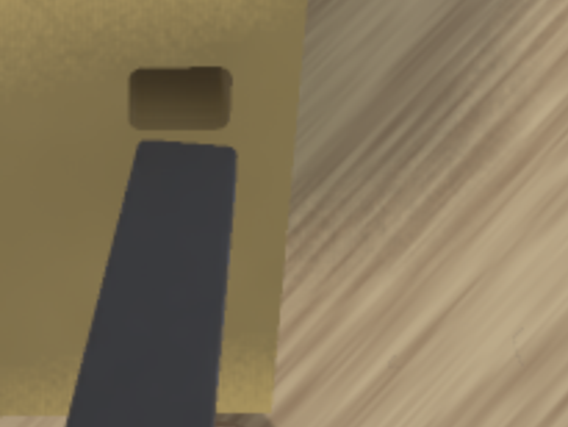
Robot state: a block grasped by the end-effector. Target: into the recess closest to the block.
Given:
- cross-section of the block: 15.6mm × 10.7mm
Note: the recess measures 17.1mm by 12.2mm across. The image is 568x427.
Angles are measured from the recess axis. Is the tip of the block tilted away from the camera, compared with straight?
Yes

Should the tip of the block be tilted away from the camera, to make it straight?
No

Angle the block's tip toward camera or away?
toward

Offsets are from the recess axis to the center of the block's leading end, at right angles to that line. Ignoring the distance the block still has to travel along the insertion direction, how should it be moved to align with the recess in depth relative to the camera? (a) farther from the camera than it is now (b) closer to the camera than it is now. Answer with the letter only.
b

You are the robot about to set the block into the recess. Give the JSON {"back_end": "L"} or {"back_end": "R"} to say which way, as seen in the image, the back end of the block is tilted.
{"back_end": "L"}

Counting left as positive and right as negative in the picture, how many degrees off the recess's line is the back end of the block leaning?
10°
